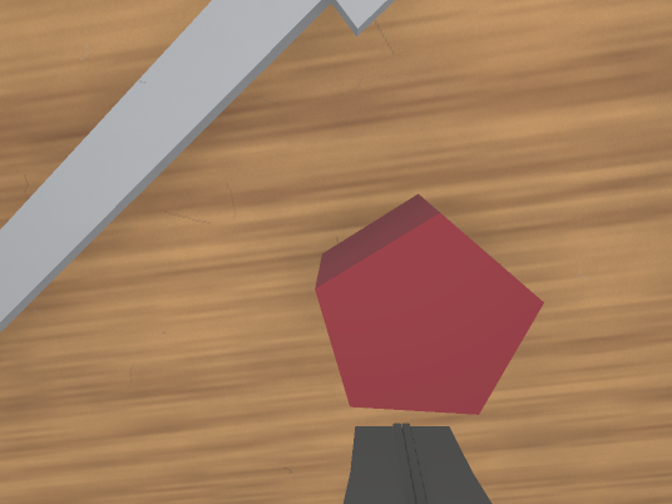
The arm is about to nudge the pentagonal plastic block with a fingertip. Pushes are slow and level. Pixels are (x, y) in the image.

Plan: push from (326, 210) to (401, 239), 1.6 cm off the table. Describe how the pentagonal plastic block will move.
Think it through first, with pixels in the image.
In the image, it goes mostly right.
The center of mass is at (415, 305). Projected to the push's height, it's at (413, 300).
The push's line passes above the center of mass.
Pushing right, above the center of mass, turns it clockwise.
Answer: It slides, and turns clockwise by about 25° (seen from above).
